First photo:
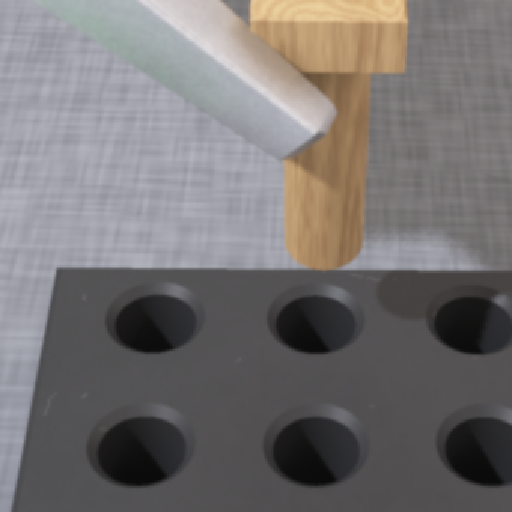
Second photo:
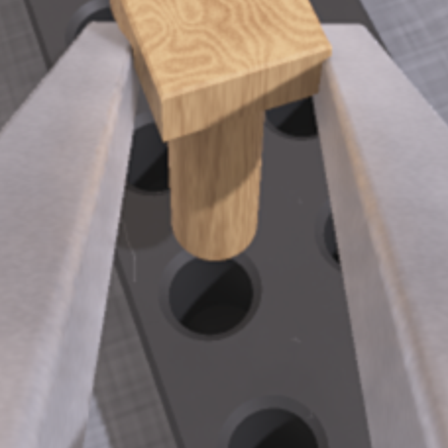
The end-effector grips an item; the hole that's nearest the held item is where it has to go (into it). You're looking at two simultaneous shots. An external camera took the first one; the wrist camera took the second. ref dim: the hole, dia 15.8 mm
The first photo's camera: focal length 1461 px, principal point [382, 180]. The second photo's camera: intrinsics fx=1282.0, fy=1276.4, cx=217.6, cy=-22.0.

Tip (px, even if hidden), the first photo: [323, 246]
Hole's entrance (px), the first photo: [316, 318]
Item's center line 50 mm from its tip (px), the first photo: [327, 41]
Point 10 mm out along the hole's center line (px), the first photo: [316, 281]
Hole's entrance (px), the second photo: [209, 290]
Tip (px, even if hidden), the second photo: [214, 226]
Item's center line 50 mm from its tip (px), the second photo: [216, 63]
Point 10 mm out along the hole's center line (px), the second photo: [204, 268]
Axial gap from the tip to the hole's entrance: 22.6 mm
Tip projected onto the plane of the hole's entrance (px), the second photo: [225, 278]
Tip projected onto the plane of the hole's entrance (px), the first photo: [321, 331]

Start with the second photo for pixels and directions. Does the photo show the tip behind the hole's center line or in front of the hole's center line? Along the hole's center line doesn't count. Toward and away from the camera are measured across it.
Behind

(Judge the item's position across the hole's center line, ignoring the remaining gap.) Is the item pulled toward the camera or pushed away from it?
pushed

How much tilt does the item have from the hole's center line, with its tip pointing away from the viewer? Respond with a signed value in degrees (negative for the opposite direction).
-0.3
